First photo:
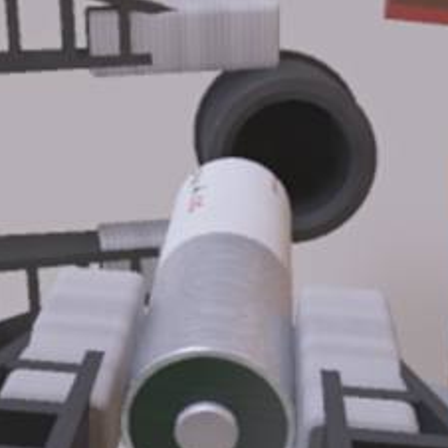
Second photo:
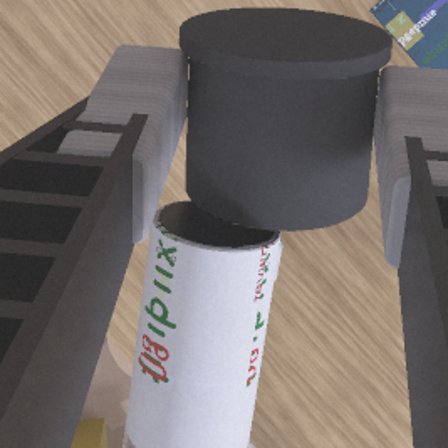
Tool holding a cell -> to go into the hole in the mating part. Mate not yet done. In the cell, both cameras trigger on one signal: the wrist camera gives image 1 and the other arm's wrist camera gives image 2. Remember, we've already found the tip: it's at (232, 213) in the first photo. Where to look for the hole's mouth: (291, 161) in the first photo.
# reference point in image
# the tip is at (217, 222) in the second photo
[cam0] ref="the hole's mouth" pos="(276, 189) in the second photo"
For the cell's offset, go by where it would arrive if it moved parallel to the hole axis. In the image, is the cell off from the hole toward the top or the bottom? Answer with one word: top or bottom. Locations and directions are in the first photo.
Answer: bottom
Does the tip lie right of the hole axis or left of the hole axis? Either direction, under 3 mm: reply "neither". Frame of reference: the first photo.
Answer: Left
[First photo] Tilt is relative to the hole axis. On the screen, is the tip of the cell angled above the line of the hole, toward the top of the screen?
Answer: Yes
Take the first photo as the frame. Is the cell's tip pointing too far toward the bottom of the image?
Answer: No
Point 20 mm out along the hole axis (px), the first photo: (308, 191)
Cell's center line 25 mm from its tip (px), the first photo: (225, 274)
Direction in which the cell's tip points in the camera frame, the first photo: [0.10, -0.37, 0.92]
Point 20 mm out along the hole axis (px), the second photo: (268, 307)
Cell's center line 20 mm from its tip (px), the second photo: (198, 352)
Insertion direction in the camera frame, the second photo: [0.05, -0.96, -0.26]
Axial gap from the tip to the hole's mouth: 1 mm
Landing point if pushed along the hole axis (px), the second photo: (217, 214)
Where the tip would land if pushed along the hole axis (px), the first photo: (231, 211)
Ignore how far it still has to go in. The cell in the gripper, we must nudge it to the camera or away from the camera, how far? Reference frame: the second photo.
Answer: Away from the camera, 9 mm.
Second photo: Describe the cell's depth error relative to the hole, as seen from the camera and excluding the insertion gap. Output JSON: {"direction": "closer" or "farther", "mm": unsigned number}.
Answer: {"direction": "closer", "mm": 9}
